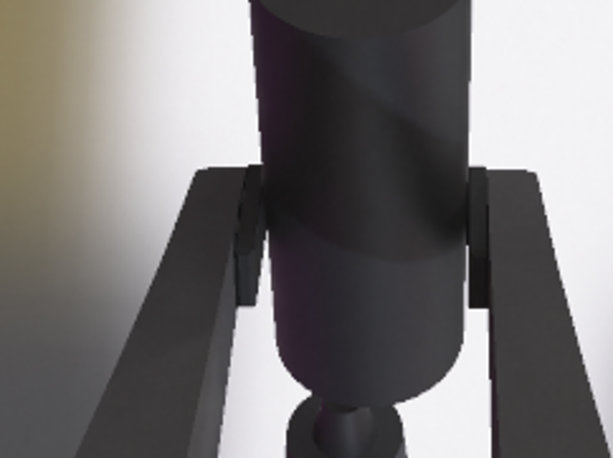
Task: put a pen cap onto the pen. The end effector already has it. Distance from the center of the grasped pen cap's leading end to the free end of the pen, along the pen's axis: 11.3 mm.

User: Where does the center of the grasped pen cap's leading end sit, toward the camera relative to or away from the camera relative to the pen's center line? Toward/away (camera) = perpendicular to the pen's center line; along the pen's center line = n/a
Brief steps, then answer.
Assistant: Leading end at (369,332), pen at (343,398)
Gap along the axis ≈ 11.3 mm
Pushed straight on, it lands at (371,403)
Its miss has a component of 6.2 px toward the camera
Scale that way ≈ 8.01 px/mm
Offset = 6.2 / 8.01 = 0.8 mm
Answer: toward
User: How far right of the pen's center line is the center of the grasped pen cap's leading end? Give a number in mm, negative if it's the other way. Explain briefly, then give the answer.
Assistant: Leading end at (369,332), pen at (343,398)
Gap along the axis ≈ 11.3 mm
Pushed straight on, it lands at (371,403)
Its miss has a component of 28.0 px right
Scale that way ≈ 9.89 px/mm
Offset = 28.0 / 9.89 = 2.8 mm
Answer: 2.8
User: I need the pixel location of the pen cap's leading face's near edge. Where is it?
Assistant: (373,409)
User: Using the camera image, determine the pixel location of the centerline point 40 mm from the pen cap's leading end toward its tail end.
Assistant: (361,32)
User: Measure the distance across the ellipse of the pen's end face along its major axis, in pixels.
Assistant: 40 px
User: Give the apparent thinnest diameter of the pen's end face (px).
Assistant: 32 px
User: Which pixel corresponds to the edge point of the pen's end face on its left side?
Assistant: (323,398)
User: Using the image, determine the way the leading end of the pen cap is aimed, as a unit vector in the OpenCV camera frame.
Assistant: [-0.01, 0.71, 0.70]
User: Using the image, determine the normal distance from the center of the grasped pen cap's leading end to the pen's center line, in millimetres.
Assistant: 2.9 mm
